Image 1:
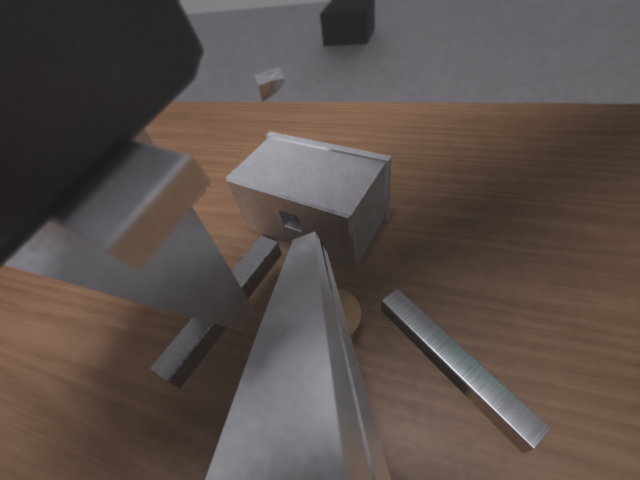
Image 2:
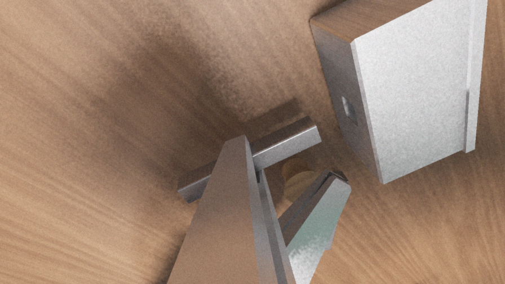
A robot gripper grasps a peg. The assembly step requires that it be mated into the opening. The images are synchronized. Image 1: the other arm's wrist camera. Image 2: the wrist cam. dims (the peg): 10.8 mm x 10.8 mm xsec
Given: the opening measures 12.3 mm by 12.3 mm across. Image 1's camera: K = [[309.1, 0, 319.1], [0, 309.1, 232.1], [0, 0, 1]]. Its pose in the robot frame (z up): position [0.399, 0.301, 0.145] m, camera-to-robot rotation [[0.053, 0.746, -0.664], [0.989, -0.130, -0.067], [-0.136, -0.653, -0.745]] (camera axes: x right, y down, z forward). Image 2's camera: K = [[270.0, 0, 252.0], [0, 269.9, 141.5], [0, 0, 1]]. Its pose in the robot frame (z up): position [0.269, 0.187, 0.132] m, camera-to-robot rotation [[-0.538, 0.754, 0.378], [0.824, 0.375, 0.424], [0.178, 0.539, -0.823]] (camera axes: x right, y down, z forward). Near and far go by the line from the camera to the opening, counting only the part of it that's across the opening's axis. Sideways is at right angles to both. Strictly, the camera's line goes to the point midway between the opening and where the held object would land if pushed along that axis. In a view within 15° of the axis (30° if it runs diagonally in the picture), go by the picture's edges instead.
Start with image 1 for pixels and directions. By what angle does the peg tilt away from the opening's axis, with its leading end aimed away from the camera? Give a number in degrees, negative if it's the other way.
0
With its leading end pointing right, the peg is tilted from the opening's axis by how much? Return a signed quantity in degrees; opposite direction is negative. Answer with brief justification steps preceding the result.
Leading end at [271, 245]
50 mm back along its center line: [204, 329]
If it were straight, that would be at [204, 329]
The difference has a component of 0.1 px right
At about 2.35 px/mm, that's 0.1 / 2.35 = 0.0 mm
Its rear end leans asin(0.0 / 50) = 0° that way
Answer: 0
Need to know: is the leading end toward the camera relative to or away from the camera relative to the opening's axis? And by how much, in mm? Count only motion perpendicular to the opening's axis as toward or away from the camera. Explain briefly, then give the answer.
Image 1: leading end at [271, 245], opening at [290, 221]
Image 2: leading end at [314, 128], opening at [349, 111]
Let g be the gap along the axis, d the offset away from image 1's camera, and s the offset to the right in image 1
s ≈ 0.0 mm
In image 1 it looks 15.7 mm out along the axis: 0.87 g + 0.5 d = 15.7
In image 2 it looks 0.3 mm across the axis (down is positive): -0.96 d + 0.3 s = 0.3
Solving: g = 18.2 mm, d = -0.3 mm
Answer: Toward, 0.3 mm
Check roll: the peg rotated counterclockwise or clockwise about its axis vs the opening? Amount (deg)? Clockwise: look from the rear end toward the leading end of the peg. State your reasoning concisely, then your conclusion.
Across its leading end, its midline runs from [263, 241] to [280, 248]
Matched to the opening, that would run from [263, 241] to [280, 248]
So it's rolled about 0°
Answer: 0°
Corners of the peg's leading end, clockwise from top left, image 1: [260, 235], [277, 241], [282, 254], [266, 248]
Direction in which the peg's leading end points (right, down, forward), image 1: [0.49, -0.70, 0.52]
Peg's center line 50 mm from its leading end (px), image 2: [223, 171]
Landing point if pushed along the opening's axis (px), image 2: [350, 111]
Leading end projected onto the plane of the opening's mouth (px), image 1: [290, 220]
